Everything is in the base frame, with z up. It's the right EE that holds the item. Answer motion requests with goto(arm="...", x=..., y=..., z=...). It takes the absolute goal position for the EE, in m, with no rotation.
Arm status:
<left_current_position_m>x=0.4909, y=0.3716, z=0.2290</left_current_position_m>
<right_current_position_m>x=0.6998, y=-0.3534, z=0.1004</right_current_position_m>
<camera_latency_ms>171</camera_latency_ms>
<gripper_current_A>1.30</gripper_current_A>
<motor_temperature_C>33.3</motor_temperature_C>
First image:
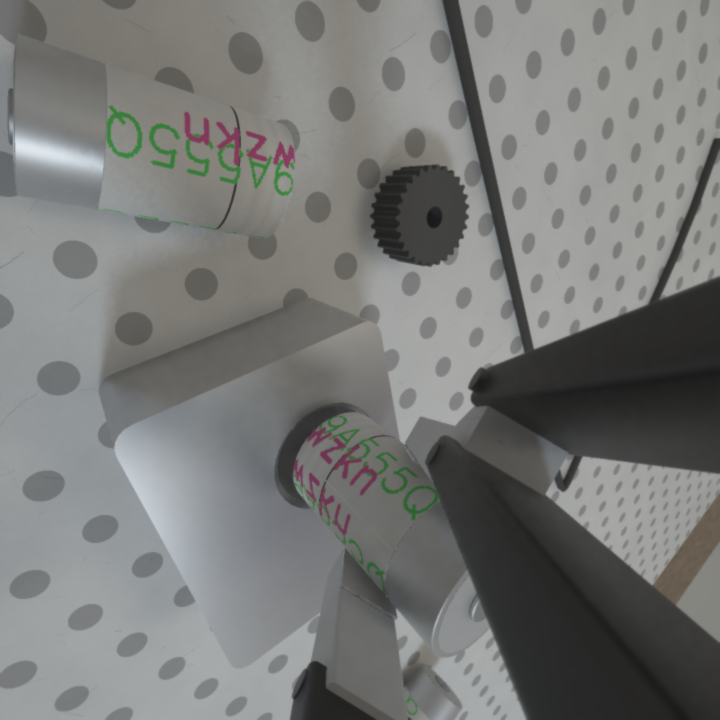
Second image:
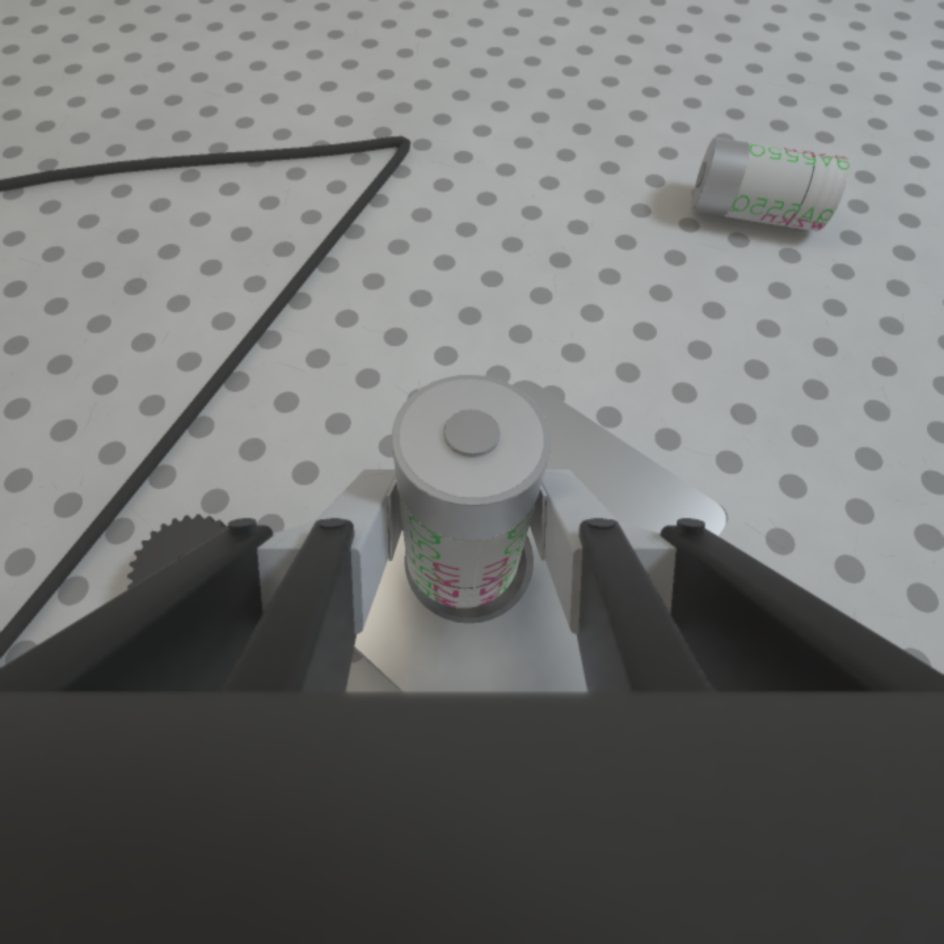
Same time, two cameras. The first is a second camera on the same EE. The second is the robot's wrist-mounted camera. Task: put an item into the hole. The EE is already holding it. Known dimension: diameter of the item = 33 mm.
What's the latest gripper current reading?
1.30 A
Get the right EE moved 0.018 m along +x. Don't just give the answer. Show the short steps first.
Now at x=0.6998, y=-0.3534, z=0.1004
Move by x=0.0180, y=0.0000, z=0.0000
x: 0.6998 + 0.0180 = 0.7178
y: -0.3534 + 0.0000 = -0.3534
z: 0.1004 + 0.0000 = 0.1004
=> goto(arm="right", x=0.7178, y=-0.3534, z=0.1004)
